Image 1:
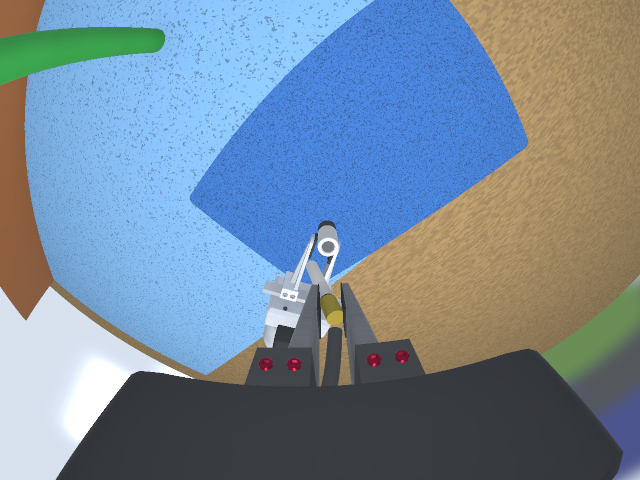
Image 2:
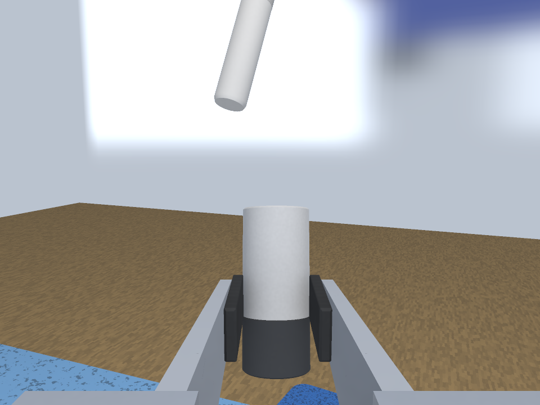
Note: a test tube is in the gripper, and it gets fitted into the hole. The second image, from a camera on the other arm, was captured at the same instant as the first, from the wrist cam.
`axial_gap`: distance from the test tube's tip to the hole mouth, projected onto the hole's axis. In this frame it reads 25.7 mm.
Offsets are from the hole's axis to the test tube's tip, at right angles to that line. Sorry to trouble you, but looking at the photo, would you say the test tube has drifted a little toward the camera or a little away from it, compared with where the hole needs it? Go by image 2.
toward
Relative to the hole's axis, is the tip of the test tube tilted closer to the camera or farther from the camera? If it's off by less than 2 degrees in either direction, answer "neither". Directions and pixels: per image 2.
Closer
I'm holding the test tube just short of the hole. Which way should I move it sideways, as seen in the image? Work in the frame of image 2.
Right.
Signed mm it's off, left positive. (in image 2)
12.0 mm
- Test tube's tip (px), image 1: x=311, y=265
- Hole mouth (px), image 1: x=328, y=247
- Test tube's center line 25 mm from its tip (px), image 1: x=319, y=283
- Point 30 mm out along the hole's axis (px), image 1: x=329, y=266
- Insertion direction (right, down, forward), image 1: [0.00, -0.41, 0.91]
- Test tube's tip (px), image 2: x=229, y=104
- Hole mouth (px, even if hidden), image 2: x=276, y=208
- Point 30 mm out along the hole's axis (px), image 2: x=275, y=95
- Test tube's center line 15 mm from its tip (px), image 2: x=243, y=51
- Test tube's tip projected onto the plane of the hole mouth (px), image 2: x=228, y=206
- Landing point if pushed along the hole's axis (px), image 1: x=312, y=249
